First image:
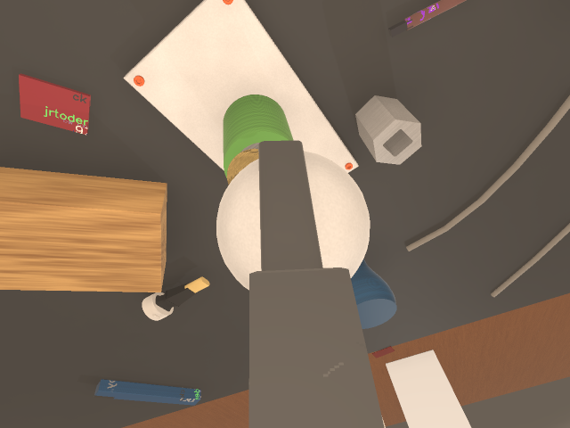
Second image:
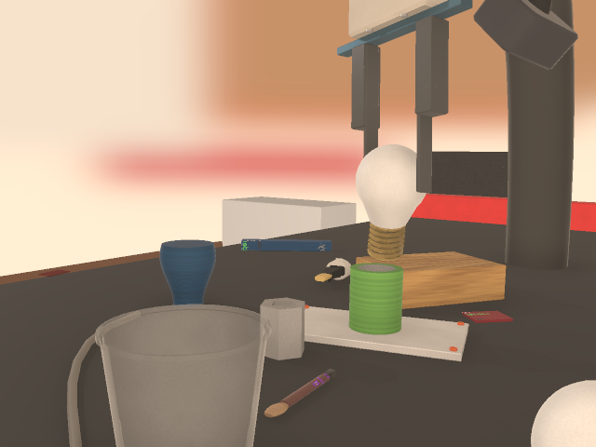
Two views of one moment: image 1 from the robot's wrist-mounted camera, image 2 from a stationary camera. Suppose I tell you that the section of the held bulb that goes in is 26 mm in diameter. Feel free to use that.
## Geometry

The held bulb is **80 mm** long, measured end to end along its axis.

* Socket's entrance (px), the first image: (262, 166)
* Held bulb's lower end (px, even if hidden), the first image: (253, 174)
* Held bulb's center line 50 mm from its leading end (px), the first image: (286, 218)
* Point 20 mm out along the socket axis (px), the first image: (266, 190)
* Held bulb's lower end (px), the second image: (384, 253)
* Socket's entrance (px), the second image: (376, 267)
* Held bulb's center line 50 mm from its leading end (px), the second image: (390, 188)
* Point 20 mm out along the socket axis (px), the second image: (377, 240)
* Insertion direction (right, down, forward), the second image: [-0.01, 0.99, 0.12]
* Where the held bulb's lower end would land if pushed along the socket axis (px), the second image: (384, 267)
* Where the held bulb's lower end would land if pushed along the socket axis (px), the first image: (251, 162)

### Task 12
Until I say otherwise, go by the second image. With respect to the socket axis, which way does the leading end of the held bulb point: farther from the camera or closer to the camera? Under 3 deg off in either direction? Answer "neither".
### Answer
Farther

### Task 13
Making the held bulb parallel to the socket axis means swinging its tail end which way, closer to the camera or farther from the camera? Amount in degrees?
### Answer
Farther, 19 deg

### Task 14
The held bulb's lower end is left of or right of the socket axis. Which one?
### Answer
Right

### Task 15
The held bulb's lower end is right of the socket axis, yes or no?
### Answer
Yes

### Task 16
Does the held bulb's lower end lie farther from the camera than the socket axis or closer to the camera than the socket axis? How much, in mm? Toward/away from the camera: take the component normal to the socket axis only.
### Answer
Farther, 1 mm

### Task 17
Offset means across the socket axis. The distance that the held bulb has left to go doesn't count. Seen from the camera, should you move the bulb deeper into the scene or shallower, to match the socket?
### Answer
Shallower

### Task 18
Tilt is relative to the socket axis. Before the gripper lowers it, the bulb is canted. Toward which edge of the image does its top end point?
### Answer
Right

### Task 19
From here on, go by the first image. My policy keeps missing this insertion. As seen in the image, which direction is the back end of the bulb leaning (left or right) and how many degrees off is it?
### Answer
Right, 11 degrees

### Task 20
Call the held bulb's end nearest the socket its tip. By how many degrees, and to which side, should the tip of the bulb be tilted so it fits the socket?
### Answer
11° to the right
